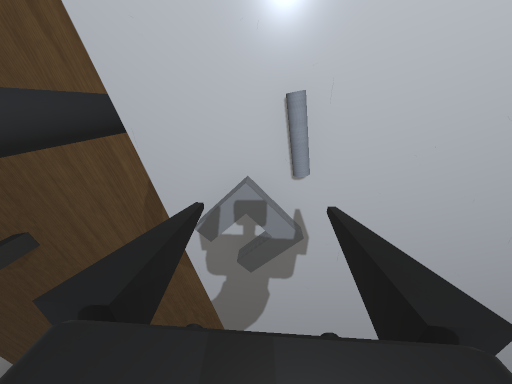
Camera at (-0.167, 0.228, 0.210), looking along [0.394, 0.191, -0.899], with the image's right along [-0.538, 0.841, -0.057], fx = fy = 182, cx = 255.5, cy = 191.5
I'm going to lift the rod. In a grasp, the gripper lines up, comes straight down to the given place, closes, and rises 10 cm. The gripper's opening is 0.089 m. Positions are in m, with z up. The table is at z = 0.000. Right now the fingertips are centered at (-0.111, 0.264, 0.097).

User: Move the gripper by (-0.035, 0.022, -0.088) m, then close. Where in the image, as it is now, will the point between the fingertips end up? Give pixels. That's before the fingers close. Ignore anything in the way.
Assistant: (299, 153)

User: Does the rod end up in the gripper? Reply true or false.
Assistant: true
